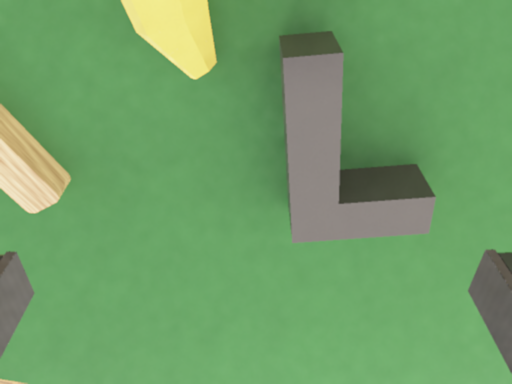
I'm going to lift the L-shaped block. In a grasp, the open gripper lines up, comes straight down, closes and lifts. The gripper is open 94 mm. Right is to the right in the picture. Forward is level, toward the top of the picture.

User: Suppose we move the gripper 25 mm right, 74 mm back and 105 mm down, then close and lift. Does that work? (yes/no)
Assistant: no

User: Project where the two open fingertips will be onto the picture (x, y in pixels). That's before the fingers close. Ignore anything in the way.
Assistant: (208, 222) and (393, 221)

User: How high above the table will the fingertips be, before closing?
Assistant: 9 mm

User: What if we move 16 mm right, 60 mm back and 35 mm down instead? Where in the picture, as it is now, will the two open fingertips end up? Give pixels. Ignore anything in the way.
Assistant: (164, 317) and (427, 316)

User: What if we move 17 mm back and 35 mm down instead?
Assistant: (94, 226) and (409, 225)
